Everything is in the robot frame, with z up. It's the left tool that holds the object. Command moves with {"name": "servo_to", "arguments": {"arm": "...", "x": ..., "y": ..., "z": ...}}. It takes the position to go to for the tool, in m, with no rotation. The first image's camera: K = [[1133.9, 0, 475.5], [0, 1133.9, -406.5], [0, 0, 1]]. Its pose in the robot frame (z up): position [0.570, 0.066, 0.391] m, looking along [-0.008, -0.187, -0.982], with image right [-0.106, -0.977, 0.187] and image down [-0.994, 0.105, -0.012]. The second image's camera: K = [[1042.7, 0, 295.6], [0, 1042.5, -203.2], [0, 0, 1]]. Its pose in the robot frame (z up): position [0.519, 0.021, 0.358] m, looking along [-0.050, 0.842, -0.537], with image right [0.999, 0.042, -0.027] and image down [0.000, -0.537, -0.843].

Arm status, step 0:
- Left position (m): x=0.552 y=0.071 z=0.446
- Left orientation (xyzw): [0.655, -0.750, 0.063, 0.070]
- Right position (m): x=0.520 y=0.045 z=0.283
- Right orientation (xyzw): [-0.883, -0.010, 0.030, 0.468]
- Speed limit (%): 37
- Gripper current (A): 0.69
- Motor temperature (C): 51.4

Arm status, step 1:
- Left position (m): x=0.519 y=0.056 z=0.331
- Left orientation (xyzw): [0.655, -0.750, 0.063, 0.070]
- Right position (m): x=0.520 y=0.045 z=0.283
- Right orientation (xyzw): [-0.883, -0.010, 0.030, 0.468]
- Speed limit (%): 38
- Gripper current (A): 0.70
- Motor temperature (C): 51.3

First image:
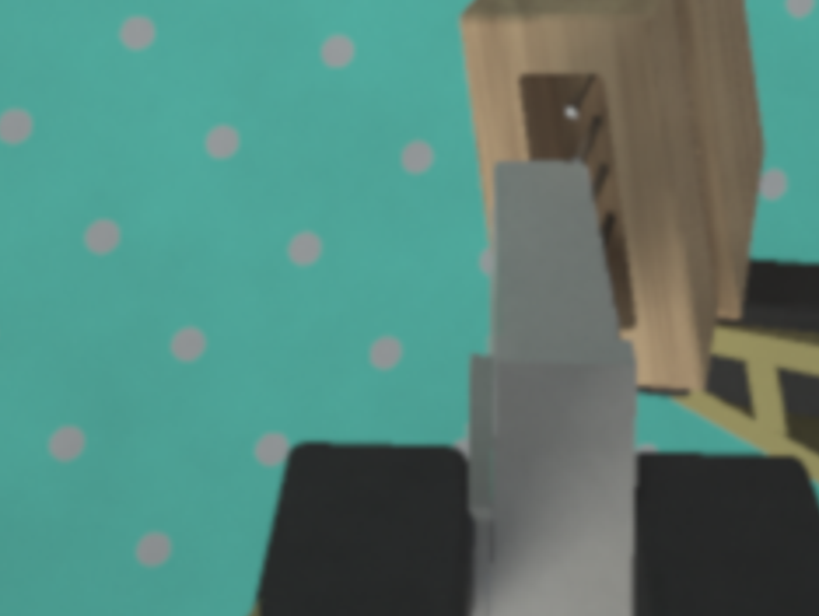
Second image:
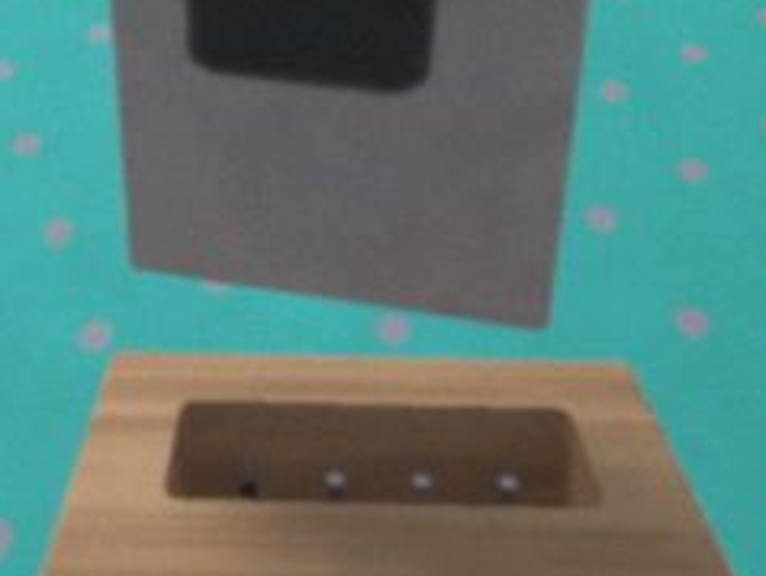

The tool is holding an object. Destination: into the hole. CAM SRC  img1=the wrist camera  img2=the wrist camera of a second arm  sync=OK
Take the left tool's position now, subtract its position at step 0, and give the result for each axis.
x=-0.033 y=-0.015 z=-0.115
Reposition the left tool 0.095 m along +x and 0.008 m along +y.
{"name": "servo_to", "arguments": {"arm": "left", "x": 0.614, "y": 0.064, "z": 0.331}}
